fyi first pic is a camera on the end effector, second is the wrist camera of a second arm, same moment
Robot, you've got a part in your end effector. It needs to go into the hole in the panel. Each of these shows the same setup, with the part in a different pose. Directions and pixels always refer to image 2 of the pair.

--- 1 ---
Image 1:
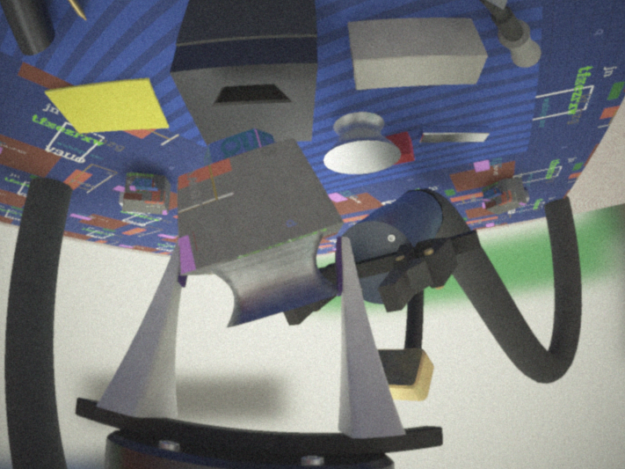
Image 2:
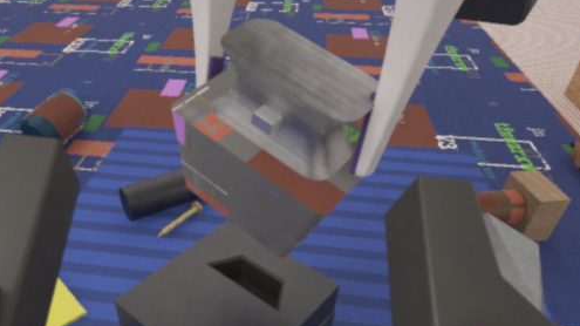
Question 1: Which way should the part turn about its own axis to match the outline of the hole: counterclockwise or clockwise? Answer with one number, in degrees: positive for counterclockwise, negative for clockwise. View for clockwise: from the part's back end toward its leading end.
-3.5

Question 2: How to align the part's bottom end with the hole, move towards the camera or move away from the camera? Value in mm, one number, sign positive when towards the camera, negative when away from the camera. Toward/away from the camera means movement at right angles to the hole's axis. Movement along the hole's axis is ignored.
+6

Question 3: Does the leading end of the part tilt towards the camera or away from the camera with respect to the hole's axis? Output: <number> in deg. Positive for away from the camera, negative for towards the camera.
+13.9

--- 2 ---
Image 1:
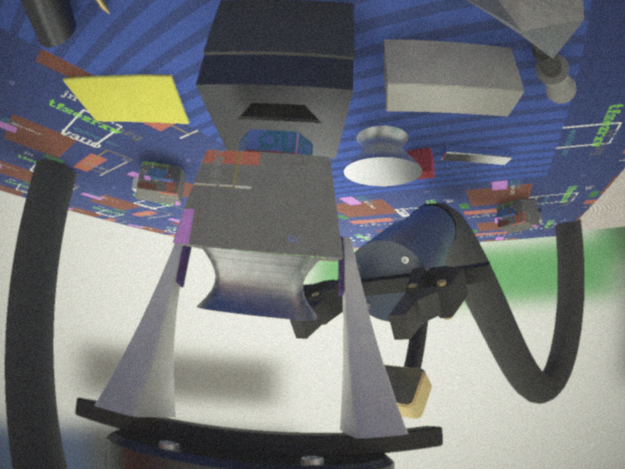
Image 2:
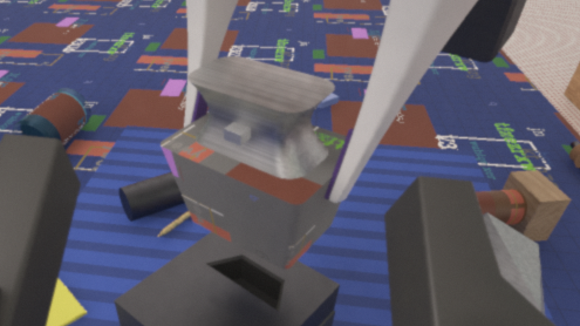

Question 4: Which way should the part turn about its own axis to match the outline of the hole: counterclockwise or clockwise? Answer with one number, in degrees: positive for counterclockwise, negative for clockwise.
-1.9

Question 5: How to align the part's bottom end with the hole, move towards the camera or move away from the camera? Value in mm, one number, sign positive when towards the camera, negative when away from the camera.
+4

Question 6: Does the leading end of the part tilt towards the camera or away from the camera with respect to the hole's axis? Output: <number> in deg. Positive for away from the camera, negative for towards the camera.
+2.3

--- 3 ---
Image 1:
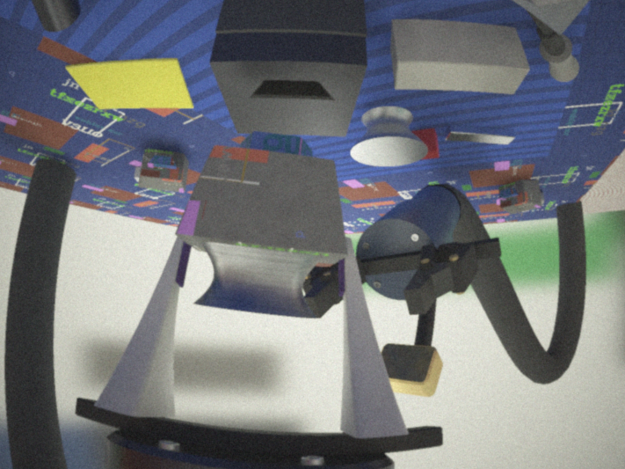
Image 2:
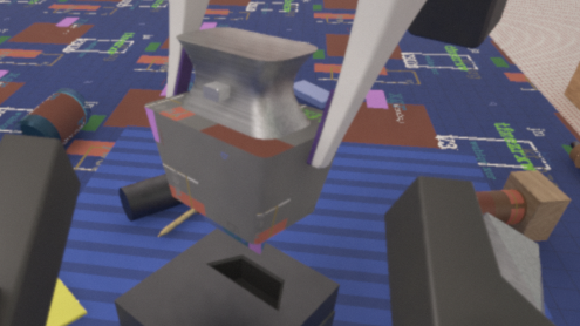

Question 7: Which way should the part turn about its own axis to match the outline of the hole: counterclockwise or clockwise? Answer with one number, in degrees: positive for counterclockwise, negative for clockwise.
+5.0

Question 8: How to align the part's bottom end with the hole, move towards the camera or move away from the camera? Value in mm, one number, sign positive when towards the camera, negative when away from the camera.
+1

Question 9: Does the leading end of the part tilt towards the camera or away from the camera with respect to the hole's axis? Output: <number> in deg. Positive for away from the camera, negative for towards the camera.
-5.5

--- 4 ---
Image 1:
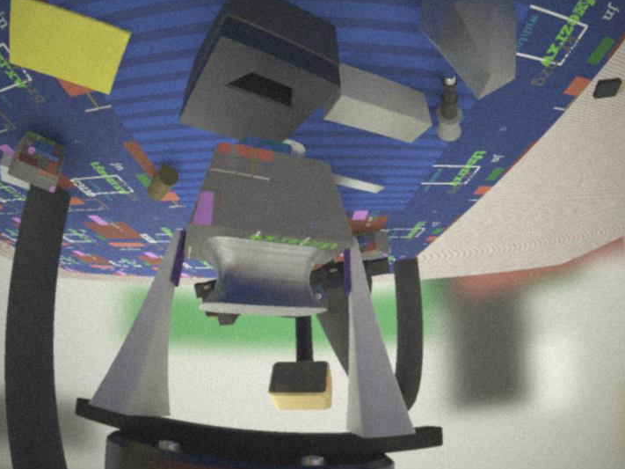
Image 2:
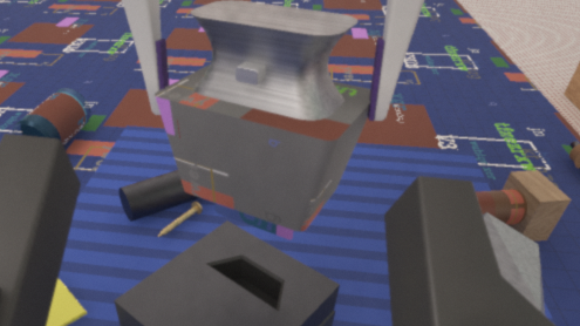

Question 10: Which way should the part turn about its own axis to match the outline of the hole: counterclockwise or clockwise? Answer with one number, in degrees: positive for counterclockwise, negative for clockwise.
-10.9

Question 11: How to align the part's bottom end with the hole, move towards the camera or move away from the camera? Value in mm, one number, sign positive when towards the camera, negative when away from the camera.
-2

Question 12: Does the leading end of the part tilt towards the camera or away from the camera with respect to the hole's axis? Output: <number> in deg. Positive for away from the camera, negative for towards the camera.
-2.3

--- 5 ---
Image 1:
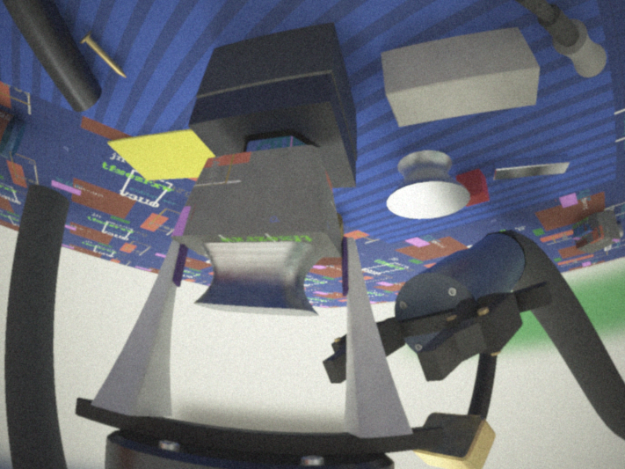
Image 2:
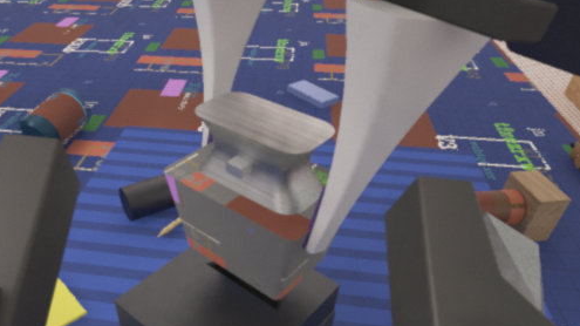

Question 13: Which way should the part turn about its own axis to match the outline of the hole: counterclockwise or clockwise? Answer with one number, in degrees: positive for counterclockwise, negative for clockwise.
0.0

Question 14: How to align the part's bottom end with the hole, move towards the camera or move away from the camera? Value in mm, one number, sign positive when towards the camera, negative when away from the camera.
0

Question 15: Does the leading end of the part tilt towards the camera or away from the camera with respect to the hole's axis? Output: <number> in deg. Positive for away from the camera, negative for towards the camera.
+0.1
